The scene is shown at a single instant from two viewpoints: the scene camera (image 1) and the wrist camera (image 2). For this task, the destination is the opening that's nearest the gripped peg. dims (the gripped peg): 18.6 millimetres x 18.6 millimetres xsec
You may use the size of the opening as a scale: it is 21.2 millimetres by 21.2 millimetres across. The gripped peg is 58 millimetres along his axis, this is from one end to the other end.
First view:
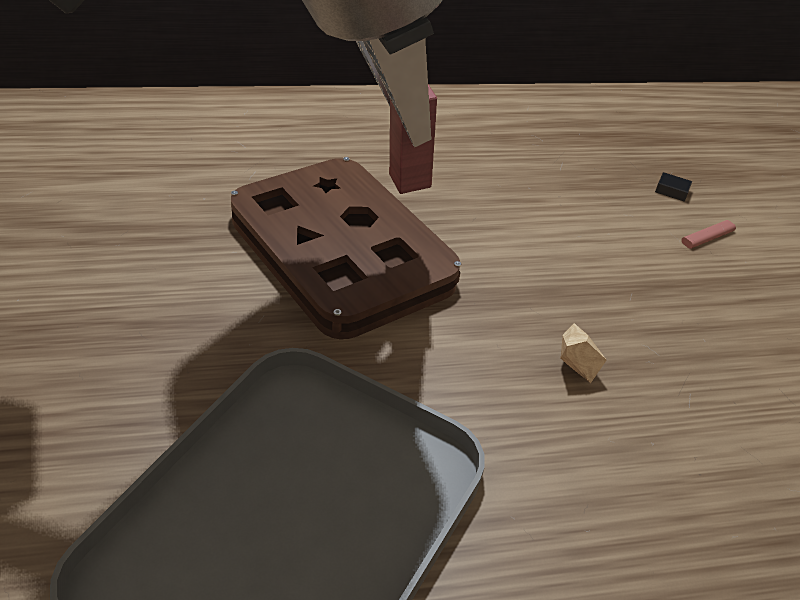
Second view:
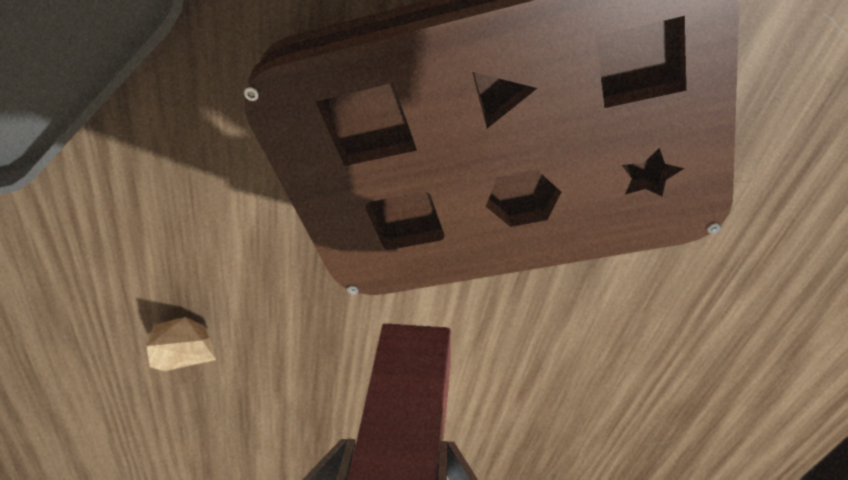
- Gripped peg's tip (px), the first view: (410, 181)
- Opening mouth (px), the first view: (394, 252)
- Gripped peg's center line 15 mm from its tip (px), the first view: (411, 159)
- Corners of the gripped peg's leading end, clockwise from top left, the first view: (390, 174), (419, 168), (430, 187), (400, 194)
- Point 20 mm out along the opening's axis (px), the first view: (397, 224)
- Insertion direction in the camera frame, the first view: [-0.08, 0.73, 0.68]
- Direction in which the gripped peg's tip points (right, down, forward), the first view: [-0.02, 0.66, 0.75]
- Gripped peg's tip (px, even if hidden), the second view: (417, 347)
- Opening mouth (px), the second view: (405, 221)
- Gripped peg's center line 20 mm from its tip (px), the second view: (408, 405)
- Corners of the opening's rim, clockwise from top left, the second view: (363, 203), (428, 189), (446, 239), (384, 251)
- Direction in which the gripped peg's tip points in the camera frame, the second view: [0.11, -0.60, 0.79]
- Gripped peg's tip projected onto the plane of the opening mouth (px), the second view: (423, 238)
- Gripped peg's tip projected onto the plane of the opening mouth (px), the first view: (403, 244)
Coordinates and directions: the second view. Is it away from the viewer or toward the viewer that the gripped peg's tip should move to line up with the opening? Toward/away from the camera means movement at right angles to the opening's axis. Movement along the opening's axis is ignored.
Toward
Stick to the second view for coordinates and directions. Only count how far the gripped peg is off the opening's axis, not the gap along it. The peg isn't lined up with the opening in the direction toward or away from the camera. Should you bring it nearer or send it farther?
Nearer
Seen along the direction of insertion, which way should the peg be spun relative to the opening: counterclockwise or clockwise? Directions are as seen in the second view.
It should be spun counterclockwise.
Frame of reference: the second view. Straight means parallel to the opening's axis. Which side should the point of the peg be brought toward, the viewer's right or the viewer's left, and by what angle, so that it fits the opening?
The viewer's left, 4°
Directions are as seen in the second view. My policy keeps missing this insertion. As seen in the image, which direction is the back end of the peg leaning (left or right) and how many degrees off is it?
Left, 4 degrees
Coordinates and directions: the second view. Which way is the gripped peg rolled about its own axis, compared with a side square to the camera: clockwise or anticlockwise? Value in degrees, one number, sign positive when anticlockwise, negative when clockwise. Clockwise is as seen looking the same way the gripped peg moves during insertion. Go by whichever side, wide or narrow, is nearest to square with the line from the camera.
7
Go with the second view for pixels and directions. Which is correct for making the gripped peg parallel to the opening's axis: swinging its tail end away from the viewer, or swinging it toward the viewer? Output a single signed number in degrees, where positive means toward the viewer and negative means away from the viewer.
-5
